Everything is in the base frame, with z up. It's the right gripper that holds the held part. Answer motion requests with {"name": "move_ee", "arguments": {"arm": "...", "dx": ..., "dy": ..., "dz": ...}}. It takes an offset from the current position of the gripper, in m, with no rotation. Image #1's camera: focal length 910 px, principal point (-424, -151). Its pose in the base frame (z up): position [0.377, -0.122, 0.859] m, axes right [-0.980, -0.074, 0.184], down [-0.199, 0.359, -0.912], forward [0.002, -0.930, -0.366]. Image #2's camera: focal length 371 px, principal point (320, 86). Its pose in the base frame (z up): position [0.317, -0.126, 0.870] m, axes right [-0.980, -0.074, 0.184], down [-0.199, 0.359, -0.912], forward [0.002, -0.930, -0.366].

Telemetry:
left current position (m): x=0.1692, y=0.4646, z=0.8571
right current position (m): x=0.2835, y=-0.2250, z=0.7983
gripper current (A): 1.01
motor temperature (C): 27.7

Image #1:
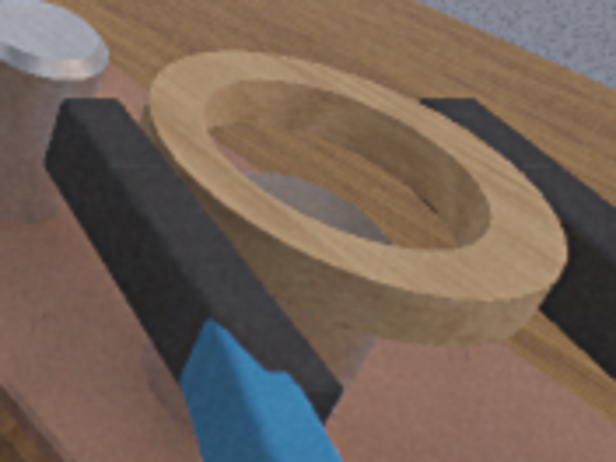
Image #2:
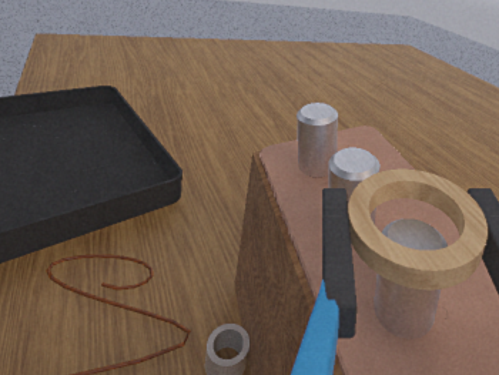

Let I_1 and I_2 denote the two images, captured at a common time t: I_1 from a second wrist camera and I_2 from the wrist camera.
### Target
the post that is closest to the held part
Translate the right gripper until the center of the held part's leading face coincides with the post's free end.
{"name": "move_ee", "arguments": {"arm": "right", "dx": -0.0018, "dy": -0.0010, "dz": -0.0038}}
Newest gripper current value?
1.01 A
